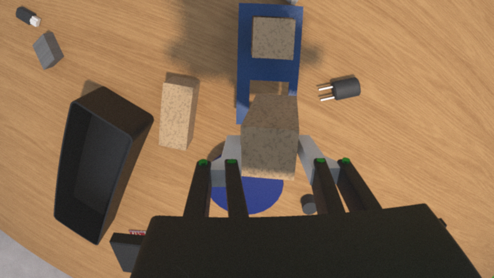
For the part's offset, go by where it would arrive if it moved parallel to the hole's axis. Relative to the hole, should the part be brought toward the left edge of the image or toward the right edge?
It should be brought toward the left edge.
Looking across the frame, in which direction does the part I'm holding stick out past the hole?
To the right.
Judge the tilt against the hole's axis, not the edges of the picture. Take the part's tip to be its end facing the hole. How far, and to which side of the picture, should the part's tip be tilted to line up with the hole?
5.8° to the left
